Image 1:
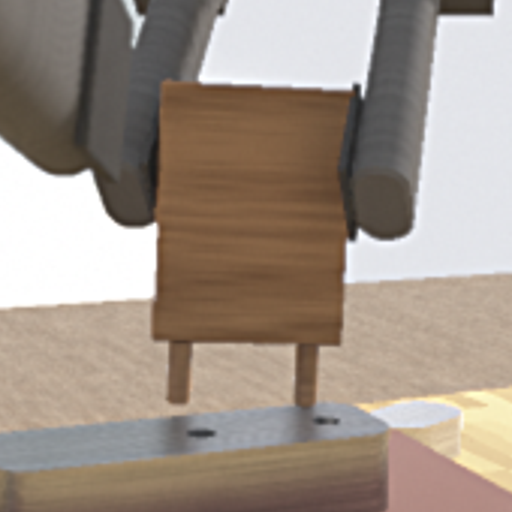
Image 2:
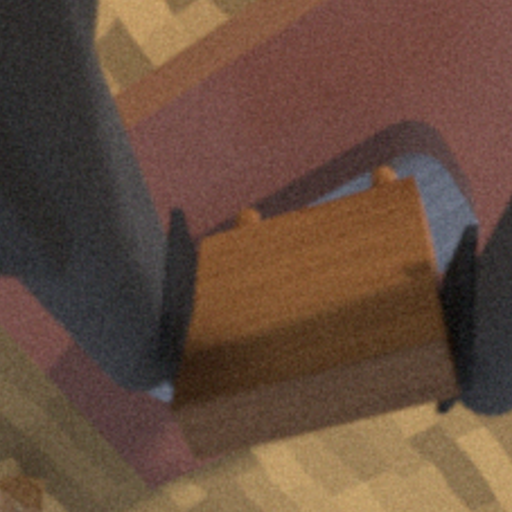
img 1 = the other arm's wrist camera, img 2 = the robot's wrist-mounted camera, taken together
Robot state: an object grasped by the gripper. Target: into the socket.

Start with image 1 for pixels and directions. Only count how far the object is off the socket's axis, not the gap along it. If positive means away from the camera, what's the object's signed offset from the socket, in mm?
+12.6 mm

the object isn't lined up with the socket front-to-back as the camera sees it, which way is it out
back, away from the camera

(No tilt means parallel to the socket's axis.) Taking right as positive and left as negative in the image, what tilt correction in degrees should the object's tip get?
2°

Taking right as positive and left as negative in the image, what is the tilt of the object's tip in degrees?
-2°

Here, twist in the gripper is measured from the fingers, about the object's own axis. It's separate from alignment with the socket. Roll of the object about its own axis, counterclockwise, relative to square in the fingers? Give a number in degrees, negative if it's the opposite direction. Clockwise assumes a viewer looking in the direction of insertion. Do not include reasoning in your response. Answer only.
+21

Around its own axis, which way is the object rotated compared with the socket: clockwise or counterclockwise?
Clockwise
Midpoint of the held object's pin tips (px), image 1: [241, 404]
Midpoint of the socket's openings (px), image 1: [265, 427]
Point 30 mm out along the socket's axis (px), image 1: [267, 260]
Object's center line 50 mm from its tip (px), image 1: [254, 140]
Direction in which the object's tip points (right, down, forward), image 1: [-0.05, 1.00, 0.04]
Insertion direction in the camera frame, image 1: [-0.01, 1.00, 0.06]
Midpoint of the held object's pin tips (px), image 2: [314, 198]
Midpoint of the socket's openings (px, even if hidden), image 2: [351, 256]
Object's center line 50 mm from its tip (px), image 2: [313, 357]
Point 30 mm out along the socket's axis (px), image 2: [349, 350]
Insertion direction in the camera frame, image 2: [0.09, -0.57, 0.82]
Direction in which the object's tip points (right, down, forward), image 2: [0.06, -0.55, 0.83]
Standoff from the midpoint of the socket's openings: 0.7 mm
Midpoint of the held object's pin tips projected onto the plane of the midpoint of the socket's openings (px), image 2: [314, 196]
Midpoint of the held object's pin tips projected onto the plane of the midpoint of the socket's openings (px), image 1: [241, 408]

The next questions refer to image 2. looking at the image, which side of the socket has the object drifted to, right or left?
left

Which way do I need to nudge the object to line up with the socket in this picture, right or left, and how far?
Right, 6.9 mm
